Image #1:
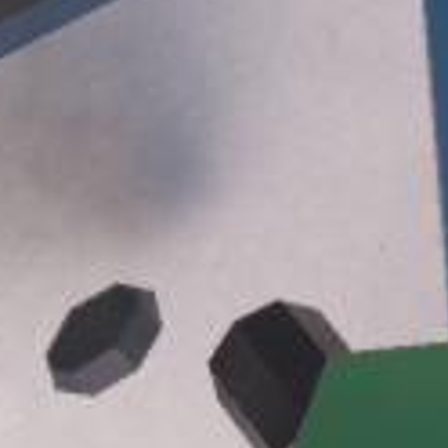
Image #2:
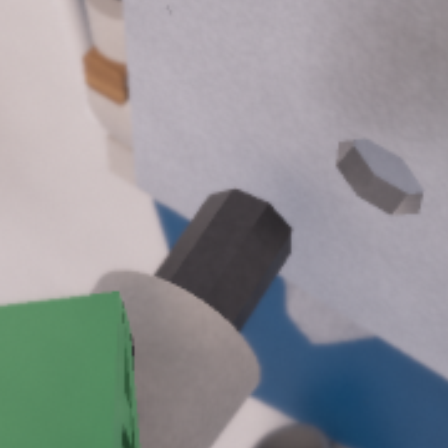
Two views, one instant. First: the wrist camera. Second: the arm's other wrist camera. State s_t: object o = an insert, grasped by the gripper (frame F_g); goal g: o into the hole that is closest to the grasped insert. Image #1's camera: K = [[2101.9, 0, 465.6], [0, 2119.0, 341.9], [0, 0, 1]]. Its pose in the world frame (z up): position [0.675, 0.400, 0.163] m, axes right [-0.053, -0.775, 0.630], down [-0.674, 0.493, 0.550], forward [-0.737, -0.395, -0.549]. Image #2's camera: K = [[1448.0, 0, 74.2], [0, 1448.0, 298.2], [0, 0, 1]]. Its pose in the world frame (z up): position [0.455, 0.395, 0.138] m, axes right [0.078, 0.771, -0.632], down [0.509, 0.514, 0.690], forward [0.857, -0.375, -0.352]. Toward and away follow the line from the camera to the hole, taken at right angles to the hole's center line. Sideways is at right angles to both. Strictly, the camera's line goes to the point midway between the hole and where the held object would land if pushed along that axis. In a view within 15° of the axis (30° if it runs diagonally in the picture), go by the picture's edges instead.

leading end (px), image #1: (264, 350)
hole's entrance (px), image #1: (105, 340)
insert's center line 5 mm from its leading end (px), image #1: (299, 395)
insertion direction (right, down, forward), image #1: [-0.63, -0.55, 0.55]
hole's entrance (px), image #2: (378, 177)
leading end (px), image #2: (252, 221)
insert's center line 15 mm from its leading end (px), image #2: (170, 343)
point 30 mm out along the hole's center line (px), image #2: (182, 410)
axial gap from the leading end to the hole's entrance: 9.8 mm
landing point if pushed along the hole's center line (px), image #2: (312, 151)
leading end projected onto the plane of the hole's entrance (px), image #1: (185, 274)

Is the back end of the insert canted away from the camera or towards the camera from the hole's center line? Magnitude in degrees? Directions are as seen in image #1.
2.3° towards

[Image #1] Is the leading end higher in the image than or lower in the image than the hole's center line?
higher

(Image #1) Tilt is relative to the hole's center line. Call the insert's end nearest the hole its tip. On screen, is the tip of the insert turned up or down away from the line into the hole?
up

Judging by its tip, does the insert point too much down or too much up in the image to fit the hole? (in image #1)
up

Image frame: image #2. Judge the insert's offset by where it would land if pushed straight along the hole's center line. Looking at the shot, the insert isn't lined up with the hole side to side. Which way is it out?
Left
